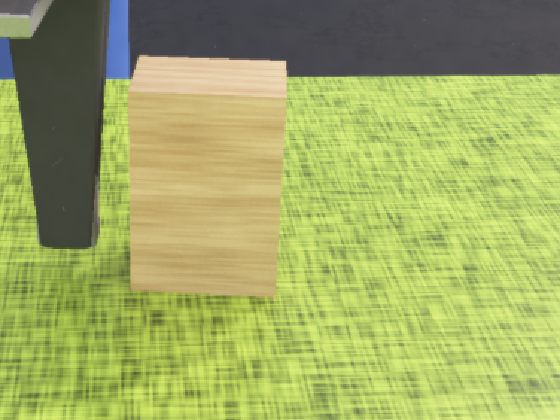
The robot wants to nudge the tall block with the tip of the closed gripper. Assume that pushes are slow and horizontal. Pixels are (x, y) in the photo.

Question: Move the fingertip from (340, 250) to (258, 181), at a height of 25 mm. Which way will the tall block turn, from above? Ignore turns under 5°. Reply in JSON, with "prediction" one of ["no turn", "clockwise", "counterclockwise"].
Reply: {"prediction": "counterclockwise"}
